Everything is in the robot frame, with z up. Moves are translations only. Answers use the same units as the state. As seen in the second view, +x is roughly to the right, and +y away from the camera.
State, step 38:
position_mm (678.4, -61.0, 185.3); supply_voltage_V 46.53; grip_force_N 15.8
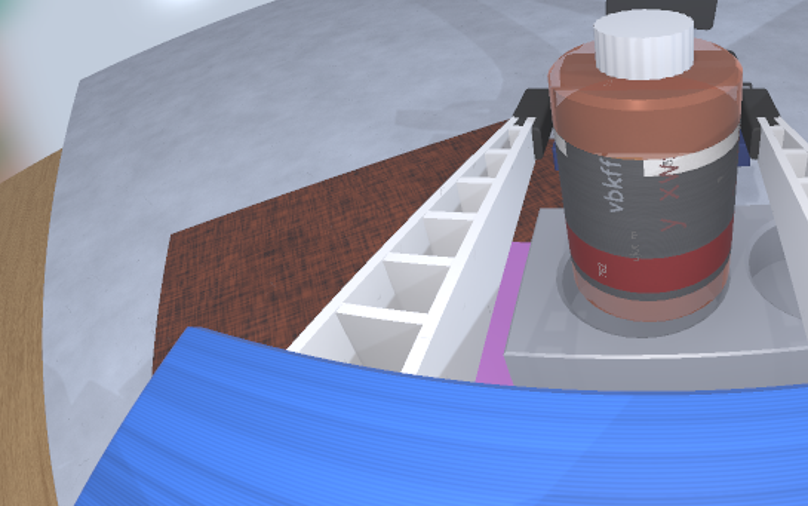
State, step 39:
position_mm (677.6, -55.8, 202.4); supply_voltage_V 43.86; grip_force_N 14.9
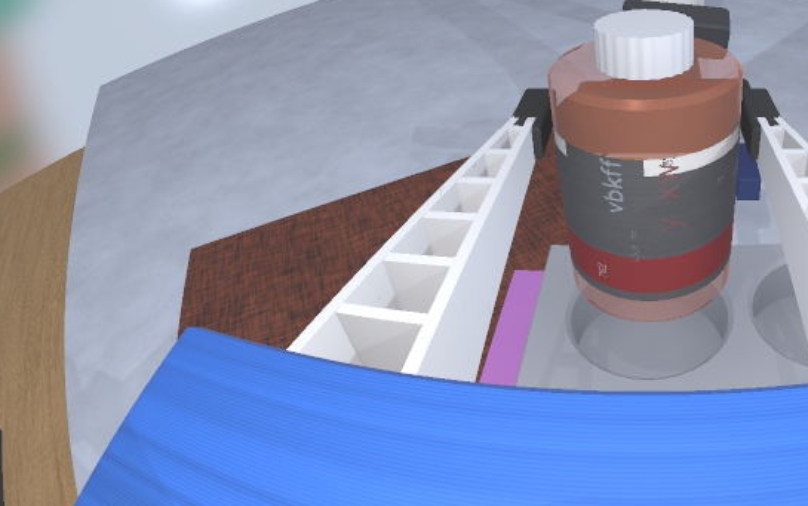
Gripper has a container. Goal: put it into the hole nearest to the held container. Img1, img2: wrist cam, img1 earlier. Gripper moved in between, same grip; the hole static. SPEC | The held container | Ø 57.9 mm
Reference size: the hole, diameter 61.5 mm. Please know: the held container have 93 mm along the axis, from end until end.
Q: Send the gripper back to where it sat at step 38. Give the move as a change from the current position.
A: (0.8, -5.2, -17.1)
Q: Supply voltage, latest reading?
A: 43.86 V
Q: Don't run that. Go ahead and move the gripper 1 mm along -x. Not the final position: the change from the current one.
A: (-1.0, 0.0, 0.0)
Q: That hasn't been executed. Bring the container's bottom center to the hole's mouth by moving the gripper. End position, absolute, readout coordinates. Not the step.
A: (675.7, -61.2, 183.9)
